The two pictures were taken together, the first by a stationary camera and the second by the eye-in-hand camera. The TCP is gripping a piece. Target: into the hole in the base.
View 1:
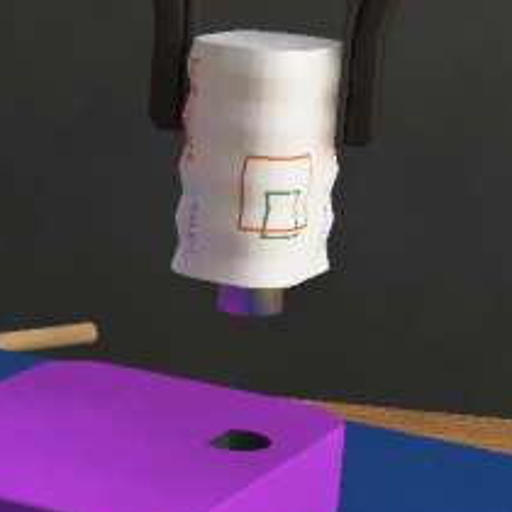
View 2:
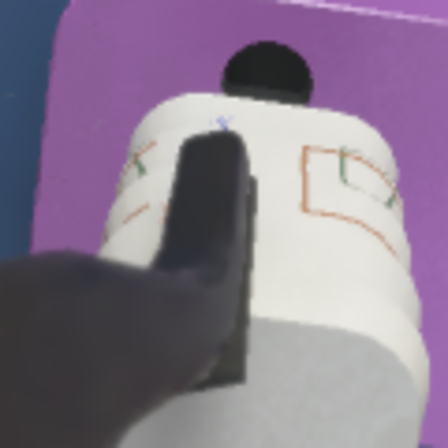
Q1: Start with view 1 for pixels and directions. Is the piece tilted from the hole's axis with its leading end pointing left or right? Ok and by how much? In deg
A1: 0°
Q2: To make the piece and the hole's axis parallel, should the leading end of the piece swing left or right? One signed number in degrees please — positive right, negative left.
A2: 0
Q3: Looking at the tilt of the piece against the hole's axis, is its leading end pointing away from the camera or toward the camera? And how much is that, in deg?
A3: 0°
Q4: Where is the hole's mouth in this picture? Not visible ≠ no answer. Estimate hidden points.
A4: (236, 440)
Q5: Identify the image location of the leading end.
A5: (247, 307)
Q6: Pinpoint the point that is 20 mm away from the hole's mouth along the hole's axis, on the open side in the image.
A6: (245, 322)
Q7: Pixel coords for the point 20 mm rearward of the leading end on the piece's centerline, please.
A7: (257, 186)
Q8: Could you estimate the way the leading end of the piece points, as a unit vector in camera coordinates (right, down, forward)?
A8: [-0.08, 0.97, 0.23]
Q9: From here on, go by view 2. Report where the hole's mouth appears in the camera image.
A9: (267, 84)
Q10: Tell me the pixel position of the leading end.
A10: (260, 166)
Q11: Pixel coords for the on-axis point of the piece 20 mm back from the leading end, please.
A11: (254, 264)
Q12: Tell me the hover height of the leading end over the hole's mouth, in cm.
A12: 2.2
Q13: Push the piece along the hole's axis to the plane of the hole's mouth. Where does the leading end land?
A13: (266, 84)
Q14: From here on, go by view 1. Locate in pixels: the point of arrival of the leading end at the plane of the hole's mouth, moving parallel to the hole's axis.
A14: (236, 439)
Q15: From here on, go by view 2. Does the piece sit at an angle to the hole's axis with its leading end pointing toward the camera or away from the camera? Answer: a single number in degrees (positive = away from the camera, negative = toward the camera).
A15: 0
